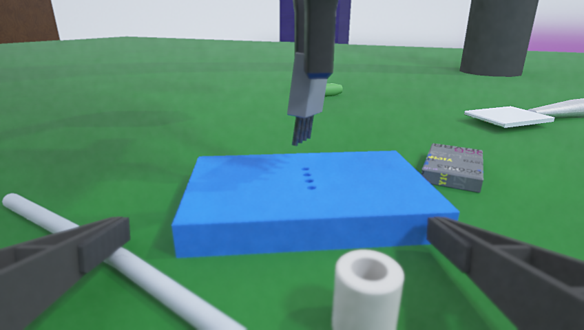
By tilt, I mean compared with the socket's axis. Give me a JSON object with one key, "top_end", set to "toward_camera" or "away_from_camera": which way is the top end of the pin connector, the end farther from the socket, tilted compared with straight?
{"top_end": "away_from_camera"}

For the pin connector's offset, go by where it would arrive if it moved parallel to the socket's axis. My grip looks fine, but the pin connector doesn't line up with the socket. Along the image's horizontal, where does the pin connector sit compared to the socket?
To the left of it.

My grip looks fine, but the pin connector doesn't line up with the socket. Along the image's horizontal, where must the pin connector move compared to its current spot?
To the right of it.

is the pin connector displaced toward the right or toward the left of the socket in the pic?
toward the left

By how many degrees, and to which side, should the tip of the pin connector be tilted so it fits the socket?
7° to the right

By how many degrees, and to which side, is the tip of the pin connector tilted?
7° to the left

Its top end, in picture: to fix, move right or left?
left

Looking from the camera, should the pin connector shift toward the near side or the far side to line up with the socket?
Near side
